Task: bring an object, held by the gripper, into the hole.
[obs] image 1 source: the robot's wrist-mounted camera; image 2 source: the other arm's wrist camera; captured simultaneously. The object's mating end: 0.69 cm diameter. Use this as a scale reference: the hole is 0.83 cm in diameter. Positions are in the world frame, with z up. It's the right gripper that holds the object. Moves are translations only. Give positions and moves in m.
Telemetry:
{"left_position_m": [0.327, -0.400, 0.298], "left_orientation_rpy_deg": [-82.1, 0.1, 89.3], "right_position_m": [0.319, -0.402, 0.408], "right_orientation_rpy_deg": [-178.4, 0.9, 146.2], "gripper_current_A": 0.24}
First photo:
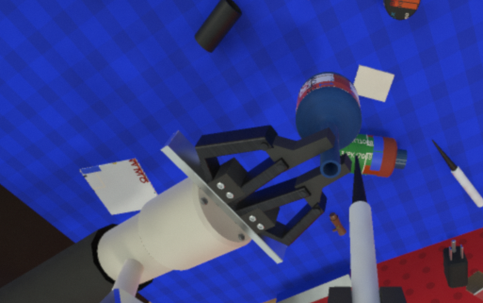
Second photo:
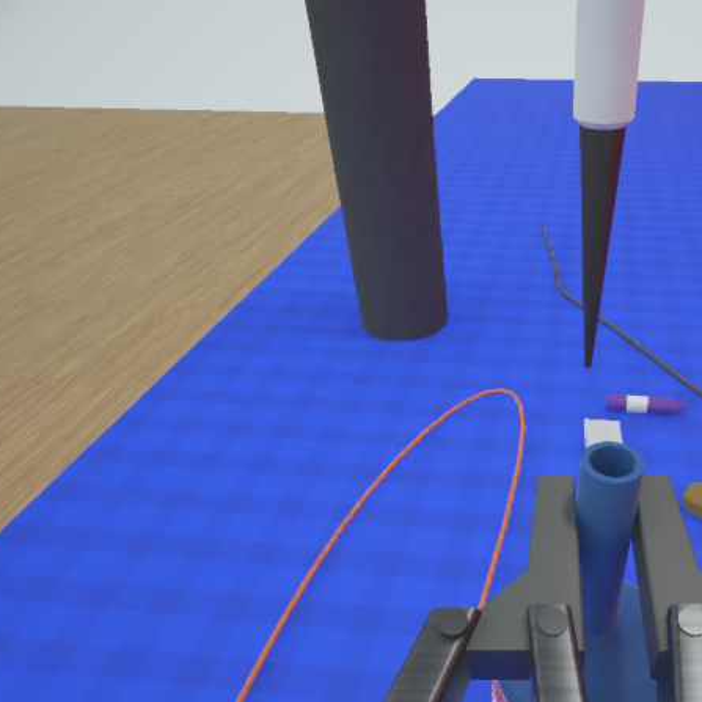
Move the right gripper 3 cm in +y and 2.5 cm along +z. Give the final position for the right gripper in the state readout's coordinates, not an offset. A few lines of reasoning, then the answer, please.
Now at [0.319, -0.402, 0.408]
Move by [0.000, 0.030, 0.025]
x: 0.319 + 0.000 = 0.319
y: -0.402 + 0.030 = -0.372
z: 0.408 + 0.025 = 0.433
Final answer: [0.319, -0.372, 0.433]
